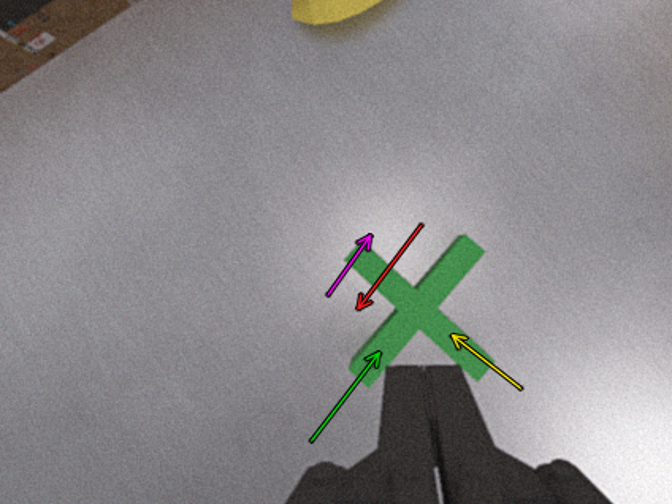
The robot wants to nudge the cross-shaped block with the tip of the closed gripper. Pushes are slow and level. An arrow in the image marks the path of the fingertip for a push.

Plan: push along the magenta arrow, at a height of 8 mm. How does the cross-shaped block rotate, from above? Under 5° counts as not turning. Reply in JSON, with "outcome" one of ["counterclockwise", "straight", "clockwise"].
{"outcome": "clockwise"}
